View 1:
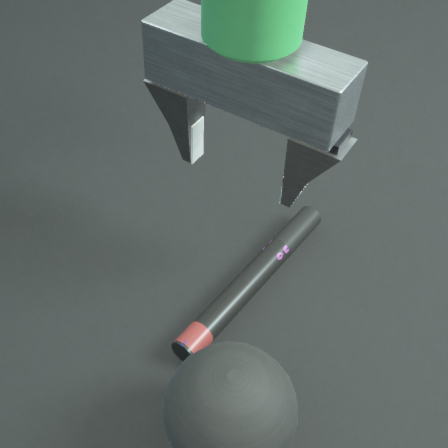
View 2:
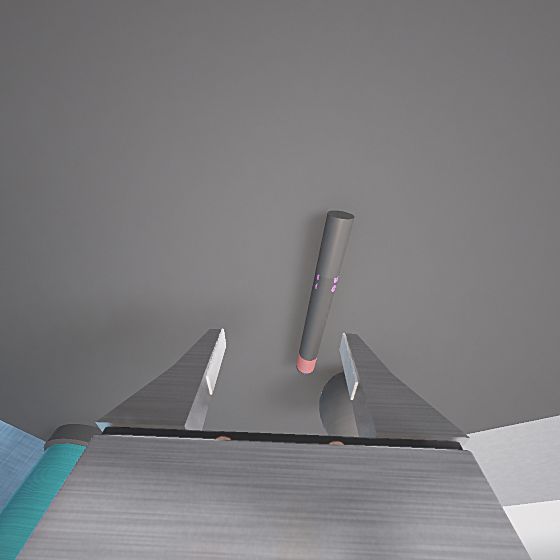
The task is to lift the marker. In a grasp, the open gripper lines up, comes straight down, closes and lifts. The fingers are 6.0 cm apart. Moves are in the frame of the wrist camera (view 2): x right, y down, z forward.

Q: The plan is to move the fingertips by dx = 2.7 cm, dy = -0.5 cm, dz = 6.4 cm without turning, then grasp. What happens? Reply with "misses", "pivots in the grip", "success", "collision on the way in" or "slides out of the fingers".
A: success
